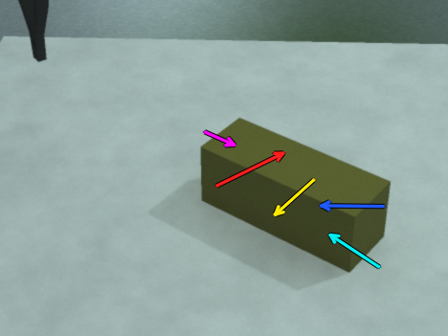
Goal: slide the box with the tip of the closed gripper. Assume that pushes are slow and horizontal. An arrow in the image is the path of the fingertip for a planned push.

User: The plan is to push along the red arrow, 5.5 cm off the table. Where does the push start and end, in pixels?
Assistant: From (217, 185) to (283, 153)

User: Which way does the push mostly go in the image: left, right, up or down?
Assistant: right

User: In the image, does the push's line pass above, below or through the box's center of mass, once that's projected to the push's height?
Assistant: Above it

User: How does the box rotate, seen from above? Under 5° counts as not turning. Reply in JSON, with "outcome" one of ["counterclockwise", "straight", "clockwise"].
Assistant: {"outcome": "clockwise"}
